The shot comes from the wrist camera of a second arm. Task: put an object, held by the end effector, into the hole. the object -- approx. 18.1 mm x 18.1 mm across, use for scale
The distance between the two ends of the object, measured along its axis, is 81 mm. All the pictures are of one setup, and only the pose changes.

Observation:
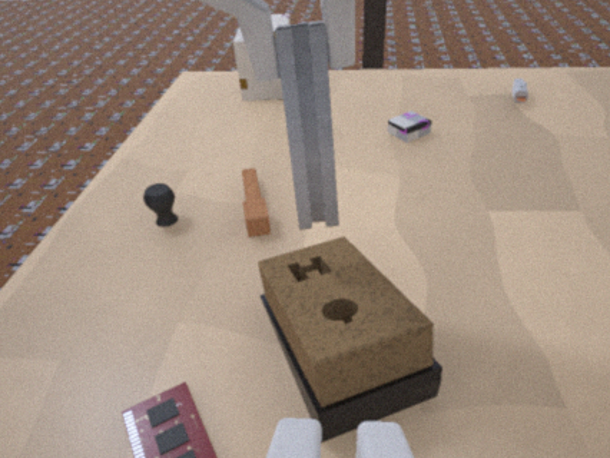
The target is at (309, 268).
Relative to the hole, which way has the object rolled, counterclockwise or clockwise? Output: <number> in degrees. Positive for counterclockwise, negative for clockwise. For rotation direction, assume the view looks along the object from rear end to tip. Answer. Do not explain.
-18
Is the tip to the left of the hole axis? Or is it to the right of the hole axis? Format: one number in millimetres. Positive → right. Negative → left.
8

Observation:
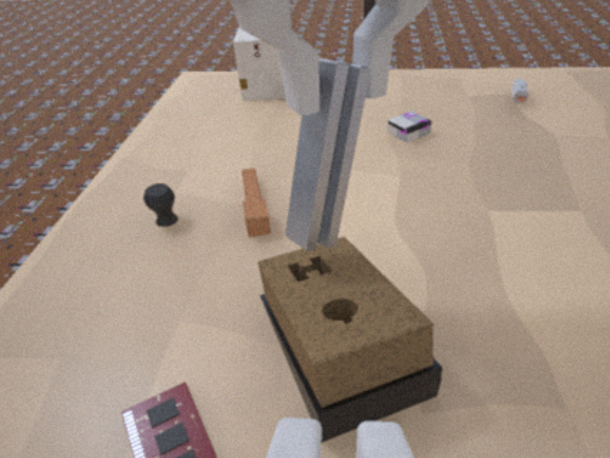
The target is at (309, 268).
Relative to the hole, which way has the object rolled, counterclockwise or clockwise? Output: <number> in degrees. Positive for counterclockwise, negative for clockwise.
16
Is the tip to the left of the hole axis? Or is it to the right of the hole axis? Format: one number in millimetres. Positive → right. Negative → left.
2

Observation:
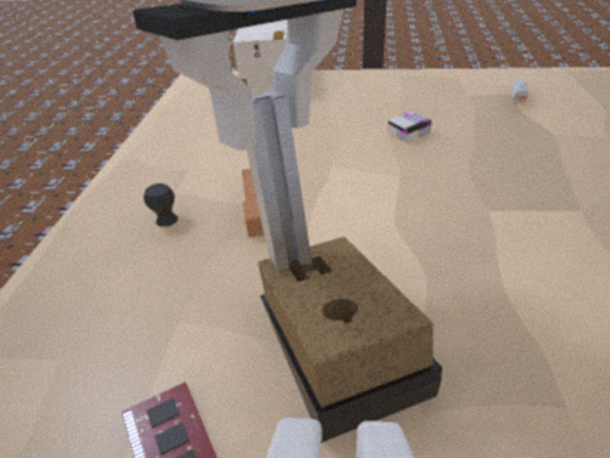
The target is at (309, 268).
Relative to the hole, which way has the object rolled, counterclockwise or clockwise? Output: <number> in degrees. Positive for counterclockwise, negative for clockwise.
0
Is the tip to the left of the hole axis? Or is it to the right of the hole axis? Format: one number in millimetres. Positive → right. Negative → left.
-9

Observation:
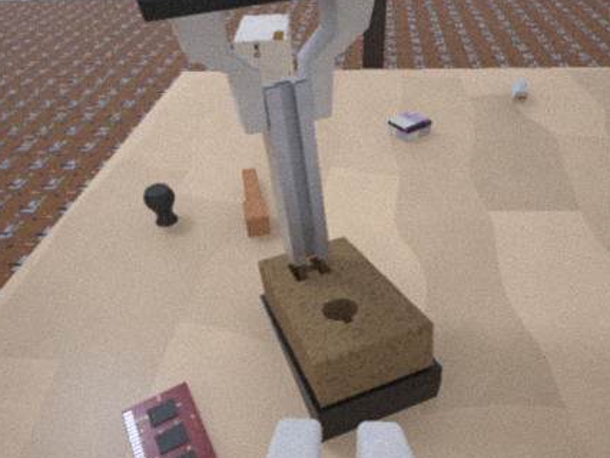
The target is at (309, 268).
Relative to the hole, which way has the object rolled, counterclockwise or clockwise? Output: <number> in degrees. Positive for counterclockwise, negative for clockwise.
0
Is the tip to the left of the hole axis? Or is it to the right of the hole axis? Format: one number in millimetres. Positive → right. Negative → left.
0

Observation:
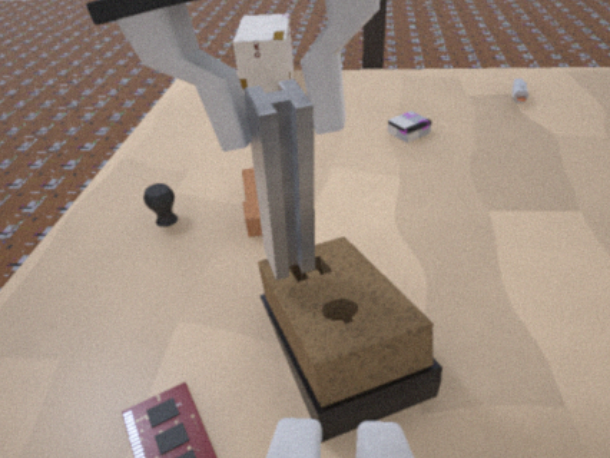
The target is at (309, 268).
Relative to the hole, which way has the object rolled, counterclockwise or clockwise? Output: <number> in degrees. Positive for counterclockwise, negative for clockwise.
-1
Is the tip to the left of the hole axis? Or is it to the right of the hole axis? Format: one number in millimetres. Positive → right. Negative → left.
-9

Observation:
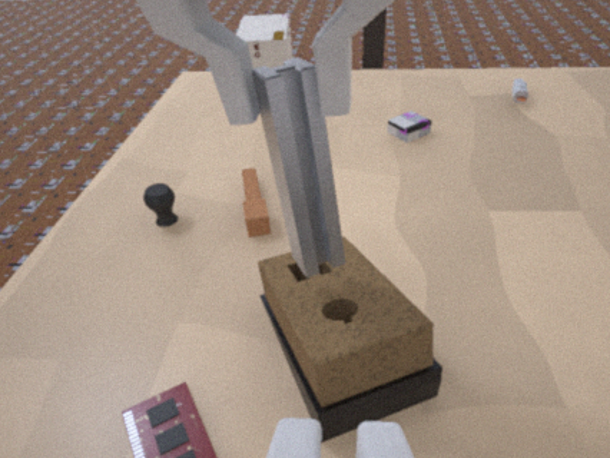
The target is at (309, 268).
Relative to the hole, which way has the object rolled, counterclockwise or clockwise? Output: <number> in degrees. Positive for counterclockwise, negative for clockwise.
1
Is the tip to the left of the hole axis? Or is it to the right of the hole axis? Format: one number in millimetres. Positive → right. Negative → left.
5
